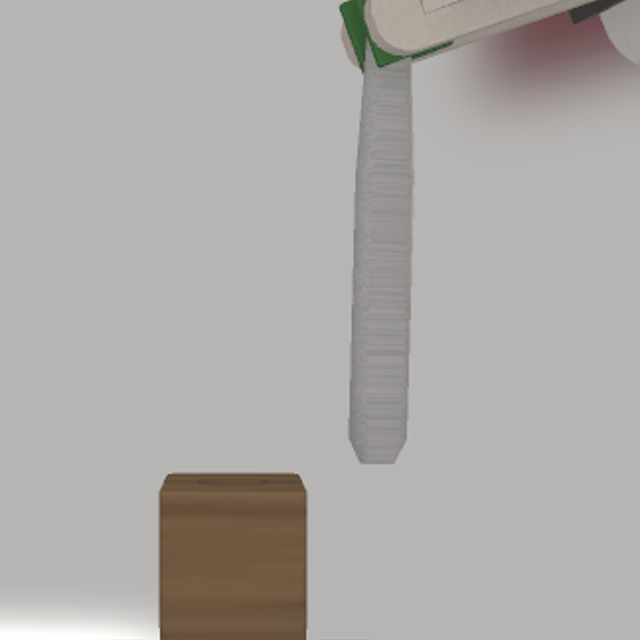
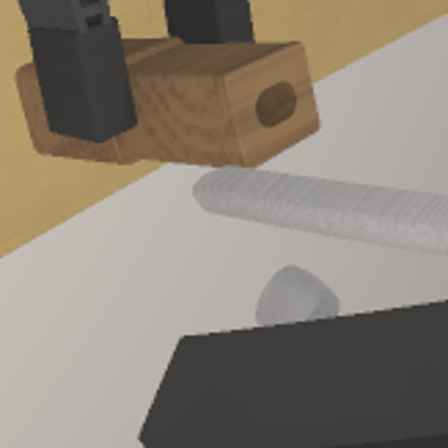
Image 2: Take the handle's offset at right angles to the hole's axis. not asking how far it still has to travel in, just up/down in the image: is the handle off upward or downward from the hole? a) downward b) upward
a
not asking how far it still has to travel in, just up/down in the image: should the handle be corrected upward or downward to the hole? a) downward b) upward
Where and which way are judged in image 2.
b
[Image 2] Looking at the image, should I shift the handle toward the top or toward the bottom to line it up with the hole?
Shift it toward the top of the image.
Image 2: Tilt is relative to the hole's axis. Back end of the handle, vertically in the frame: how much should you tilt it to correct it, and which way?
2°, up
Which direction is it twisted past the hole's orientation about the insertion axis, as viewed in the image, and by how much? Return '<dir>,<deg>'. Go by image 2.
counterclockwise,11
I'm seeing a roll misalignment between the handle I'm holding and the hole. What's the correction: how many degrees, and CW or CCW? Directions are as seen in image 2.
11° CW
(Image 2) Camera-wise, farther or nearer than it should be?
Nearer
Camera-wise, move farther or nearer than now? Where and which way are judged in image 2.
Farther
